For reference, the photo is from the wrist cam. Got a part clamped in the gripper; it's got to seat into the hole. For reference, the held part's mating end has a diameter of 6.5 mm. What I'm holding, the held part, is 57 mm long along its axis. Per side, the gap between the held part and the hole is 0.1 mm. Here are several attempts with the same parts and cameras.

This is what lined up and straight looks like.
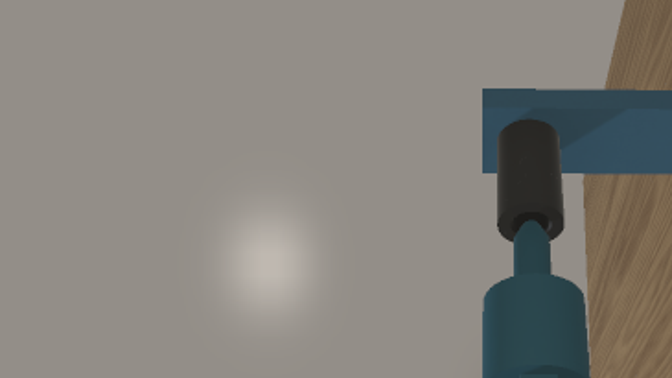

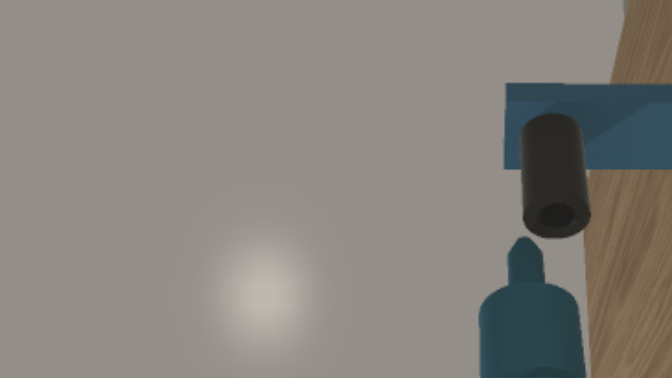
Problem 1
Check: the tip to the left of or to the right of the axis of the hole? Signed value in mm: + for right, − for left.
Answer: -6.1

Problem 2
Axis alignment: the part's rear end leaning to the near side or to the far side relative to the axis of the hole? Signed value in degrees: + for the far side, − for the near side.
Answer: -2.8
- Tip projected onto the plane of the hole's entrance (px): (524, 239)
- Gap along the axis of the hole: 0.6 mm

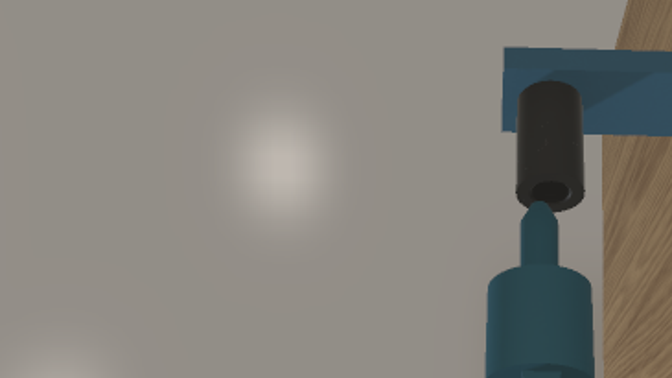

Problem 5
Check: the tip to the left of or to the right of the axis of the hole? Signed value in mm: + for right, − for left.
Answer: -1.9

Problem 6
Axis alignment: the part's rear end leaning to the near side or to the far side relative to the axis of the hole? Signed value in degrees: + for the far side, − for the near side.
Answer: 0.0
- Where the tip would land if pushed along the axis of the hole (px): (539, 193)
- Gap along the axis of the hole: 2.6 mm

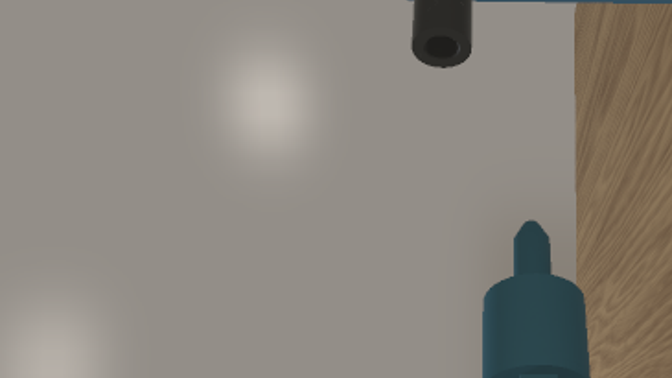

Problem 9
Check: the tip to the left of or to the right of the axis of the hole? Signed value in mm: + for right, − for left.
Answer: 17.3

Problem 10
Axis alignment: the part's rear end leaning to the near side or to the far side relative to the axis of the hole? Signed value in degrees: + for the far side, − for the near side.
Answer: -10.2
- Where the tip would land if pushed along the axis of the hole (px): (528, 43)
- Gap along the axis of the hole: 41.1 mm

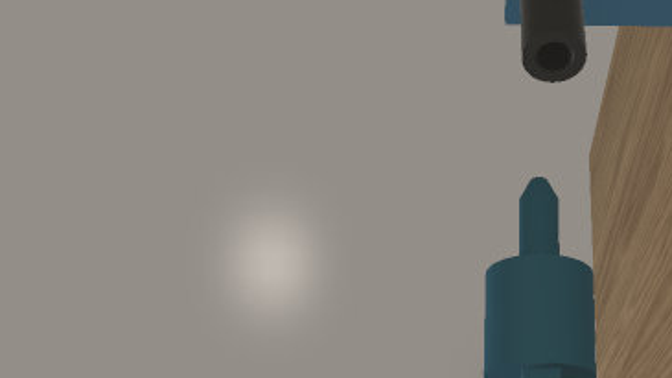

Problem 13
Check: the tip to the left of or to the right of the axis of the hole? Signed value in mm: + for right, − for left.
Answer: -3.7

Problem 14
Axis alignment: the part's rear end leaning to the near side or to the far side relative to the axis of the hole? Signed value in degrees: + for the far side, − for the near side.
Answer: 13.9
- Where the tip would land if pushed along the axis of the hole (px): (534, 58)
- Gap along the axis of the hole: 30.3 mm

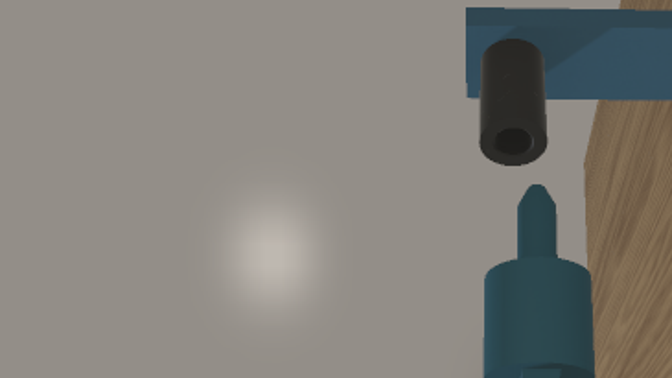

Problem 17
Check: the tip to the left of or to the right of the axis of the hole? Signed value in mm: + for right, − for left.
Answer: 3.8

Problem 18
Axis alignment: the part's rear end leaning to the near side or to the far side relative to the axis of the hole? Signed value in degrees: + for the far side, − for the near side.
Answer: 11.0
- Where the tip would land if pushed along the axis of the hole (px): (535, 138)
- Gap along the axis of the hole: 11.5 mm

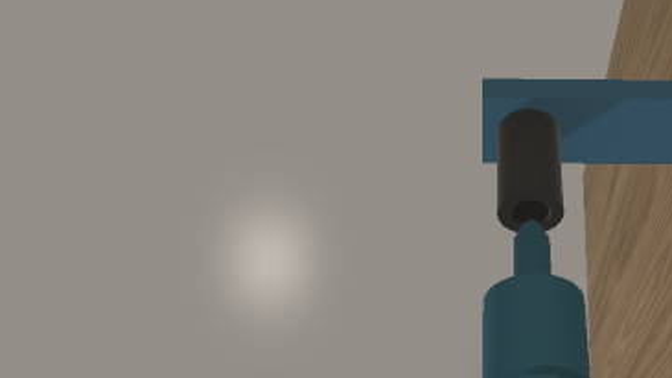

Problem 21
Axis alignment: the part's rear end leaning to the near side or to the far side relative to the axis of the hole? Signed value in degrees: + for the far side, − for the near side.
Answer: -0.2
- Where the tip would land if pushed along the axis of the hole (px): (530, 213)
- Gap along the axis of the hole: 2.7 mm

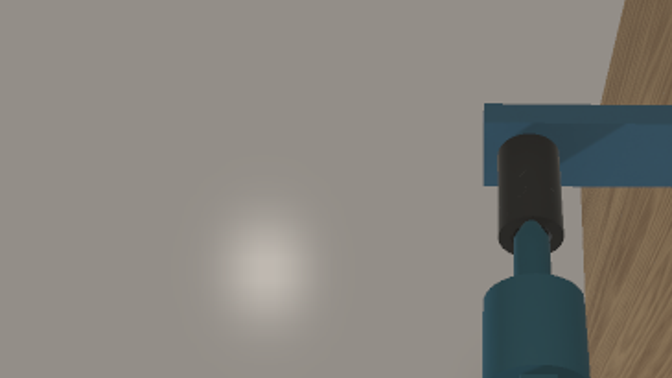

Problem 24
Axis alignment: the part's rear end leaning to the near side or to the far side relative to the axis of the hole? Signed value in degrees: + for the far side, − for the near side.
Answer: 0.4
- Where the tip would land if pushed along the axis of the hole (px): (531, 224)
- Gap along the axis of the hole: 0.2 mm
